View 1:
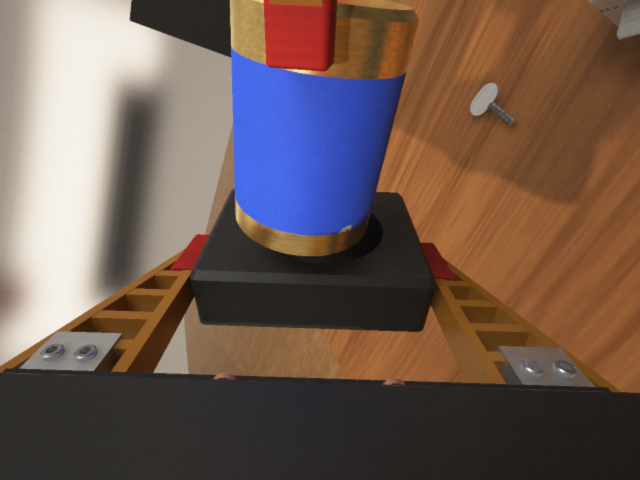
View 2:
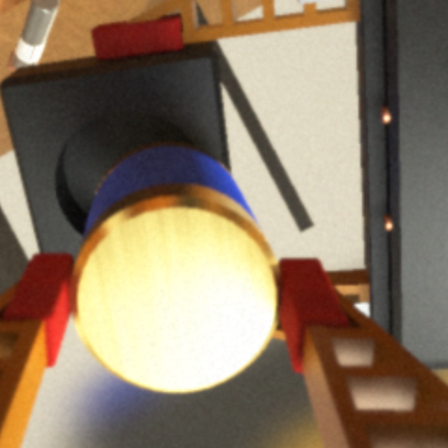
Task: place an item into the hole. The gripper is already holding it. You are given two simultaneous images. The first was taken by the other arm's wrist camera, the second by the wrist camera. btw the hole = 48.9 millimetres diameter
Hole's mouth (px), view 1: (321, 226)
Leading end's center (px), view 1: (302, 217)
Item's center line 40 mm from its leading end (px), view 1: (314, 104)
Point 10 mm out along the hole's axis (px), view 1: (322, 203)
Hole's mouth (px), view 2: (130, 185)
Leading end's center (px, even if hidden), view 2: (167, 214)
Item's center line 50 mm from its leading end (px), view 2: (174, 274)
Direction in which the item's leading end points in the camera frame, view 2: [-0.03, -0.30, 0.95]
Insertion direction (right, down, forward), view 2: [0.02, -0.39, 0.92]
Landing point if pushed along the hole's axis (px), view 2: (168, 202)
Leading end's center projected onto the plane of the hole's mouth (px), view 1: (301, 240)

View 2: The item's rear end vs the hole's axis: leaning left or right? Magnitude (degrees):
Right, 2 degrees

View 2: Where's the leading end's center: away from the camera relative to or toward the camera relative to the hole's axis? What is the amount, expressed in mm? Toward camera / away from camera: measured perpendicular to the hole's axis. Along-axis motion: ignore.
Away, 4 mm

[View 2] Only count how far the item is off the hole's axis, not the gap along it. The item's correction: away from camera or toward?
Toward the camera.

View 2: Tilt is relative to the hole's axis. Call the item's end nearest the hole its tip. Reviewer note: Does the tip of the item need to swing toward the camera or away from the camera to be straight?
The tip needs to swing 6° toward the camera.

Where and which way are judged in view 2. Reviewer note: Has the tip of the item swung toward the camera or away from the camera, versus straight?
The tip has swung 6° away from the camera.

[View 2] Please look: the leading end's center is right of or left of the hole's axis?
Right

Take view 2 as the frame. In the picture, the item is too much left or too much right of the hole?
Too much right
